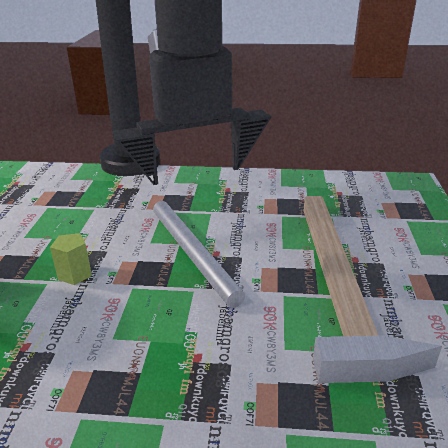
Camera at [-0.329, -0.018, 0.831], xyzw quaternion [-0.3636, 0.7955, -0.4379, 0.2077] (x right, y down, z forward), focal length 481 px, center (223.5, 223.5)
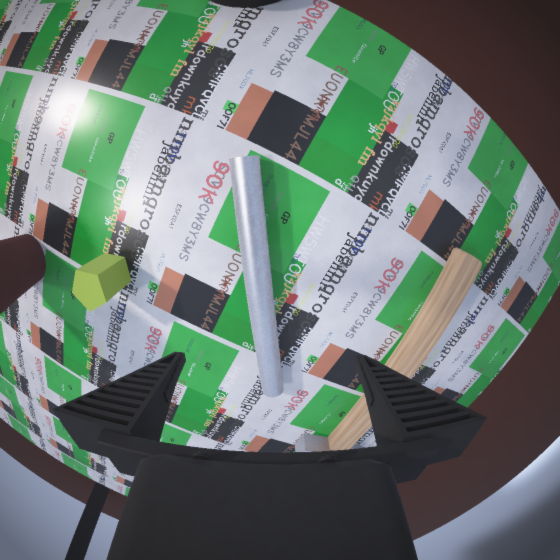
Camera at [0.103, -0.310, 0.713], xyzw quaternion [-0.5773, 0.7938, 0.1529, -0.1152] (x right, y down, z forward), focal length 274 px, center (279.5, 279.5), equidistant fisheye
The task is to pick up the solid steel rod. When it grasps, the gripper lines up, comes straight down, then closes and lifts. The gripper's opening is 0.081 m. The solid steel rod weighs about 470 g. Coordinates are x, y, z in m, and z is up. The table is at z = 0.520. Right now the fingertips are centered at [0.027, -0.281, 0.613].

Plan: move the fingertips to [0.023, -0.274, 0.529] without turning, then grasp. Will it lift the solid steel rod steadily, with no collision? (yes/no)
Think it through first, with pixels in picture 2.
Open fingertips: [211, 294] and [318, 295]
Their height above the table: 0.009 m
Way in: clear.
The fingers overlap it by 0.011 m from their tips.
Width at the pads: 0.019 m
Once gripped, the pads press on it about 5° from head-on.
Weight: about 470 g
Center of mass: [259, 294], 0.002 m horizontally from the middle of where it's gripped
The pads can hold that.
Answer: yes

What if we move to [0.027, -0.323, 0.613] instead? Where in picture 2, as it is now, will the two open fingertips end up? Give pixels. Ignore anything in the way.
[267, 336] and [432, 332]

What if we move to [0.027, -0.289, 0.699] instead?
[137, 536] and [440, 530]
